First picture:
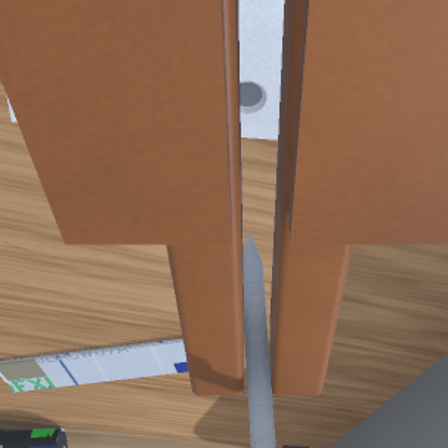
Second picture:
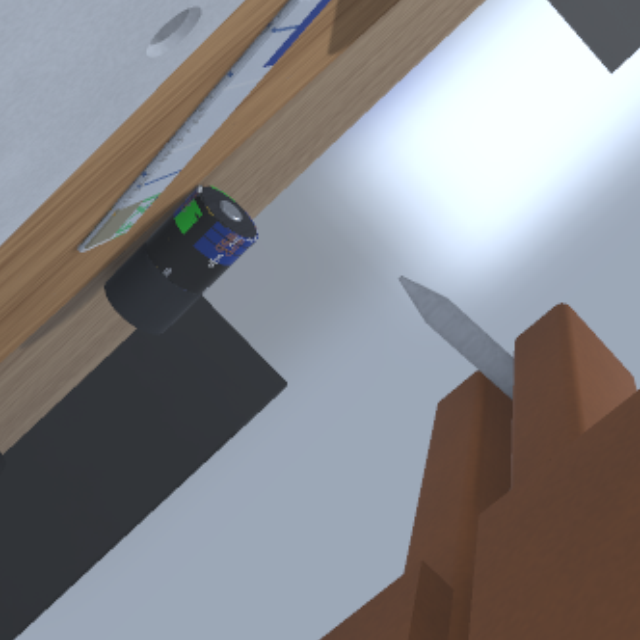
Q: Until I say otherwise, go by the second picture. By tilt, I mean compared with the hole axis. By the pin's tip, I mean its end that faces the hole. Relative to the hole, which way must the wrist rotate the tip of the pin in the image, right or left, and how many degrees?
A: Right, 5 degrees
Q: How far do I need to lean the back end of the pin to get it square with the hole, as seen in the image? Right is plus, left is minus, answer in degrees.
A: -5°
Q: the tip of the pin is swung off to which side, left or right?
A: left
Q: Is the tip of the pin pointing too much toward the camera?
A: Yes
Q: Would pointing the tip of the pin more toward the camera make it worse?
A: Yes
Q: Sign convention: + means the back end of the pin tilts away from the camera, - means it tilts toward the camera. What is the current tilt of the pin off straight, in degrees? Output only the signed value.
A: +11
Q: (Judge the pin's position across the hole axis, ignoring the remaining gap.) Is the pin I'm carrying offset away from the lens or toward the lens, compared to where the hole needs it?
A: It's offset away from the lens.
